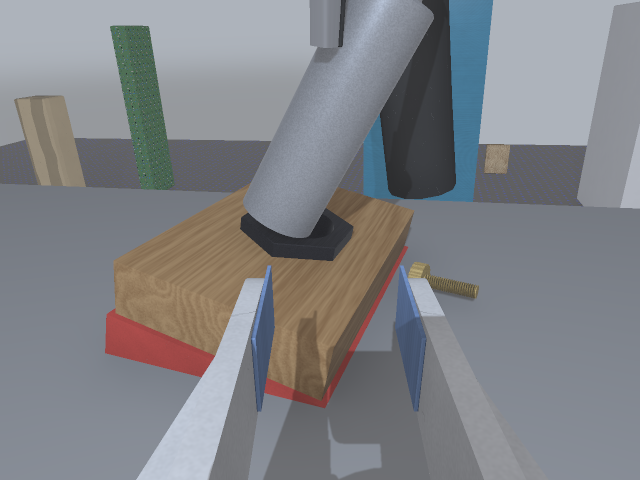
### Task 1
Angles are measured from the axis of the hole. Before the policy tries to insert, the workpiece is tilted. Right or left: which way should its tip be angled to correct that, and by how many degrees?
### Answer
Right, 18.2 degrees
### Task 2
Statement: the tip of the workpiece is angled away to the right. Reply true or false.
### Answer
false
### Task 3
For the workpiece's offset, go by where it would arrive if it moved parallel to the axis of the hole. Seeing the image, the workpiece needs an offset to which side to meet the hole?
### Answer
The right
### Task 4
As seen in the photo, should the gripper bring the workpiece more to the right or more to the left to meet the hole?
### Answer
It should bring it more to the right.
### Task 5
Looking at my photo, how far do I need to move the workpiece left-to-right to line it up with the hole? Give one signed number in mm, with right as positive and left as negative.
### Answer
+12 mm
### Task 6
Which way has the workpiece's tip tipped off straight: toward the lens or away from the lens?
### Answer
Toward the lens, by 2.1°.
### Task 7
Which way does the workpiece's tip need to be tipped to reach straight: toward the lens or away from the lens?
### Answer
Away from the lens, by 2.1°.
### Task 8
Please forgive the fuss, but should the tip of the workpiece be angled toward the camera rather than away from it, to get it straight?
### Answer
No
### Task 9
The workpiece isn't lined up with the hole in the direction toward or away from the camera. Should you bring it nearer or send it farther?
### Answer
Farther
